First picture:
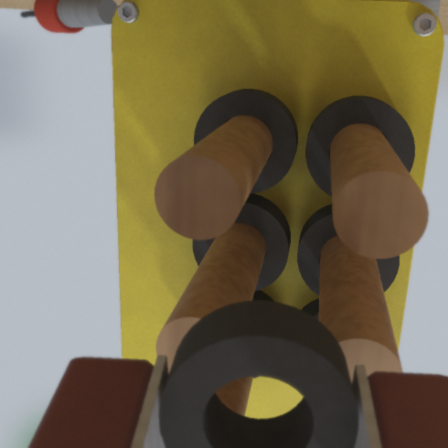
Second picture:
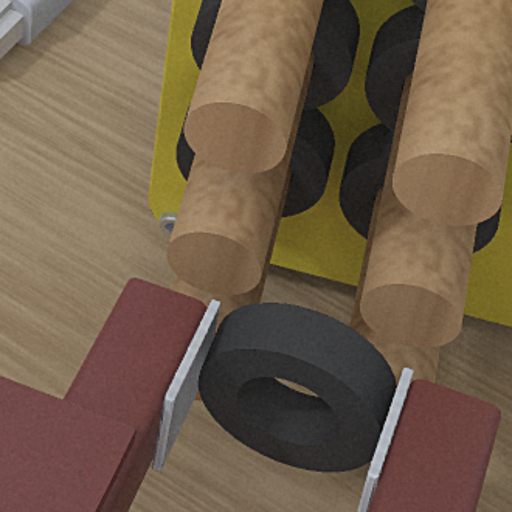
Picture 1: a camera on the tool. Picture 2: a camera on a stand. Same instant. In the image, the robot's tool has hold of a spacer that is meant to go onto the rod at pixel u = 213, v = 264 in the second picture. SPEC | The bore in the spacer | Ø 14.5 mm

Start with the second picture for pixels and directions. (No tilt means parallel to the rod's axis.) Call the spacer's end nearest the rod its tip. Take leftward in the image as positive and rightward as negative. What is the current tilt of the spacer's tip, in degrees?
-6°
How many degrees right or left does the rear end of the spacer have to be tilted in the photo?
6° right.
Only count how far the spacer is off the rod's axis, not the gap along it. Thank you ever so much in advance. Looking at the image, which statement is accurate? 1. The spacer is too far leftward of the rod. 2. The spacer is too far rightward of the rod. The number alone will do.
2
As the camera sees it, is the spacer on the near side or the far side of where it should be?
the far side
